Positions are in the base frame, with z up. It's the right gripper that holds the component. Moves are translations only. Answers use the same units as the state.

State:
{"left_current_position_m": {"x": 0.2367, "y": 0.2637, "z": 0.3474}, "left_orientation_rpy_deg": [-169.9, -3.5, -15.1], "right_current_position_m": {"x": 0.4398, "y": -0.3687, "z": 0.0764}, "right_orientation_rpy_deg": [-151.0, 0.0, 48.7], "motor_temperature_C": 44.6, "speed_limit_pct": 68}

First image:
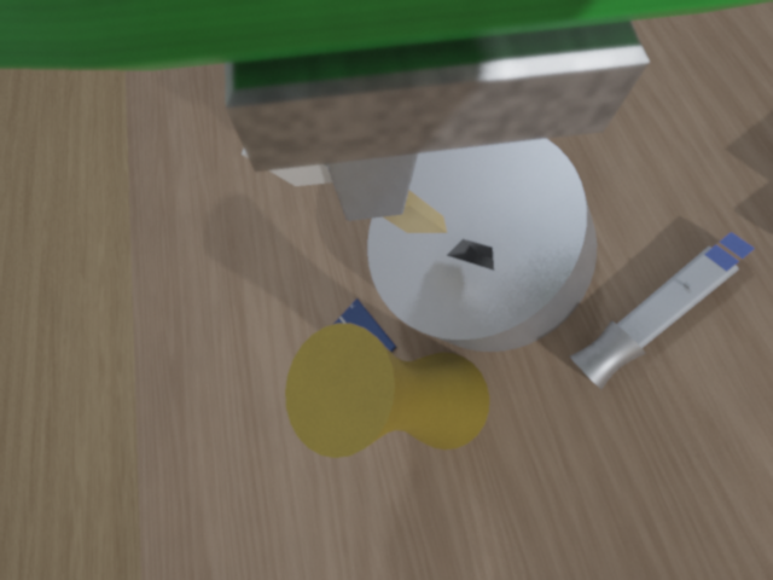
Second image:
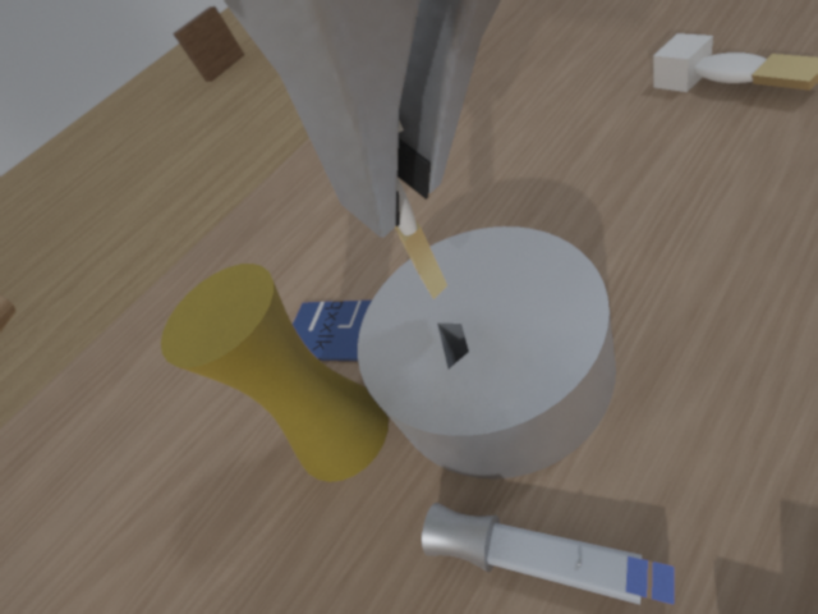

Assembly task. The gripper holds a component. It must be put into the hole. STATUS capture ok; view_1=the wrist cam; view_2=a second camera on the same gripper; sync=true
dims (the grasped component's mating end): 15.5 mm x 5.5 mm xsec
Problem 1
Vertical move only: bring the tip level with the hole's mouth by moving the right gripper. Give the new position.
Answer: {"x": 0.4398, "y": -0.3687, "z": 0.0603}
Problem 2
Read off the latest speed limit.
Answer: 68%
